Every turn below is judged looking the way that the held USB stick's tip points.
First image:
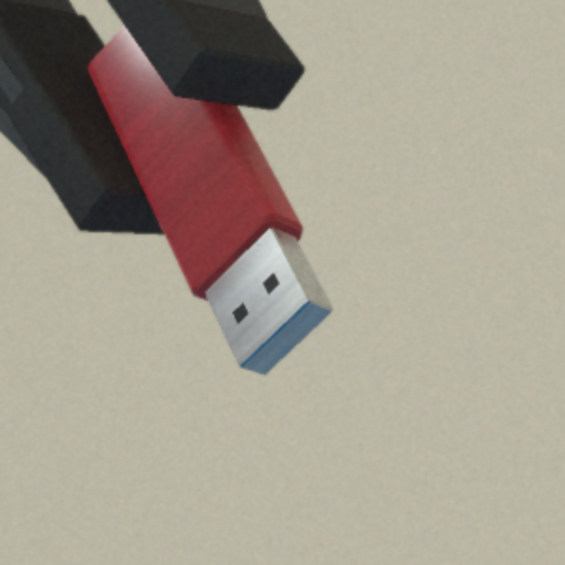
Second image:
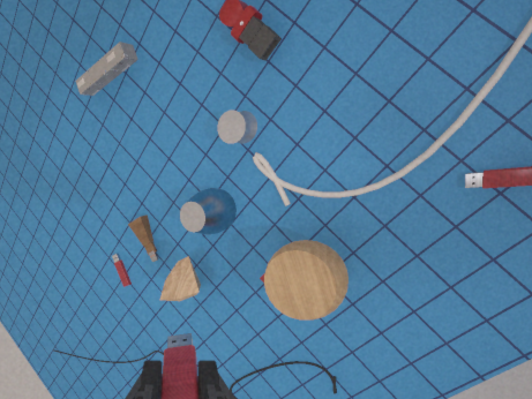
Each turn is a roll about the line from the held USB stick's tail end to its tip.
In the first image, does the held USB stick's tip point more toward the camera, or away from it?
Toward
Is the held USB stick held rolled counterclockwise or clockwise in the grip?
Counterclockwise
